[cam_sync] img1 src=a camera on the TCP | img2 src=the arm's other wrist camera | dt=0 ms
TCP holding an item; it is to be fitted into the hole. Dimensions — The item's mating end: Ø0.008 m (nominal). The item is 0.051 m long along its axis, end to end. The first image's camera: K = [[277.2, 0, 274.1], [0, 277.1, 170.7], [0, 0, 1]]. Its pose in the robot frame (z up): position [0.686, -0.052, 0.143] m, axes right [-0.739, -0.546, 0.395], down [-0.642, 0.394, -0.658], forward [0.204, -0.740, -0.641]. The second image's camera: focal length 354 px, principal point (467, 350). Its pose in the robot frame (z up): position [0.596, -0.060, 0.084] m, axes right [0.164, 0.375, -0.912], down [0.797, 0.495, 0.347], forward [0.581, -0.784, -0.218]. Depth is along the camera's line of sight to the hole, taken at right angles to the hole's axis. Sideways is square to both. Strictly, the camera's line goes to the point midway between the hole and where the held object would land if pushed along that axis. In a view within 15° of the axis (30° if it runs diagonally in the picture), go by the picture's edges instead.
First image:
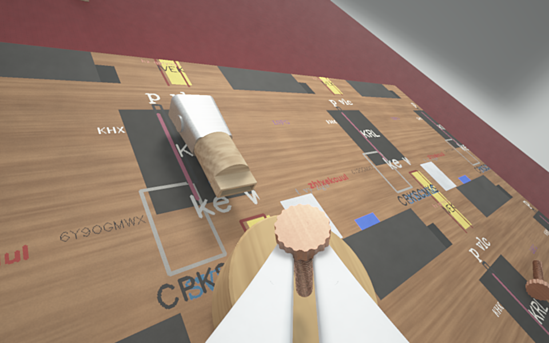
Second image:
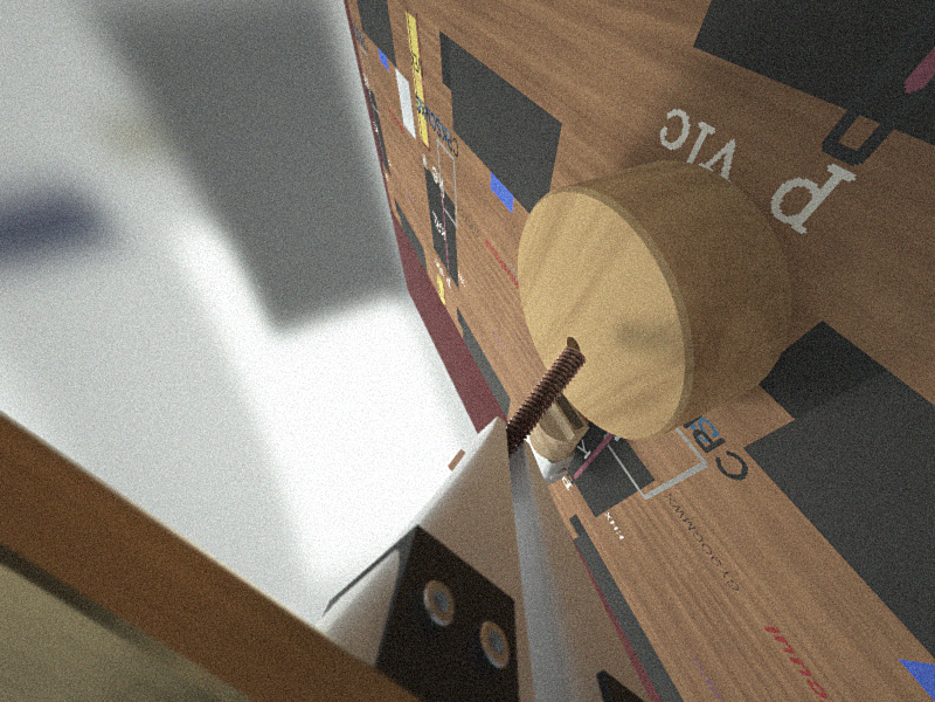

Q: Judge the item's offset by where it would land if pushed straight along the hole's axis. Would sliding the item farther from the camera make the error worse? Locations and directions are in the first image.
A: No
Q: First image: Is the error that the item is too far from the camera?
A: No
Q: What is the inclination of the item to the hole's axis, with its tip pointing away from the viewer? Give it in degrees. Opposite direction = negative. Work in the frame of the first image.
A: 21
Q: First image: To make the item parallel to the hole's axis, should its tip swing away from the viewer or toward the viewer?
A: Toward
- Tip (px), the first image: (304, 289)
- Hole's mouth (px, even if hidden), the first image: (294, 264)
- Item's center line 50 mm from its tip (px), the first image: (302, 227)
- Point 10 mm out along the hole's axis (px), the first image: (303, 255)
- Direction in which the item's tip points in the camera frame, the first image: [0.09, 0.72, 0.69]
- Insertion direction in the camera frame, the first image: [-0.39, 0.66, 0.64]
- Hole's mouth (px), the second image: (573, 347)
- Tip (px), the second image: (575, 354)
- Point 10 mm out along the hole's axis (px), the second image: (549, 356)
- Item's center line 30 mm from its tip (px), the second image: (517, 430)
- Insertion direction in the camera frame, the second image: [0.91, -0.35, 0.22]
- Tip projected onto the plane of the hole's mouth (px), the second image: (599, 344)
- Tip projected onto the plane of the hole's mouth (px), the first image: (295, 296)
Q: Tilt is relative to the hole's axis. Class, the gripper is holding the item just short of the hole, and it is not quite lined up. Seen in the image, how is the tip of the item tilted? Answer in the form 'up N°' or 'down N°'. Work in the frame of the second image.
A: up 28°
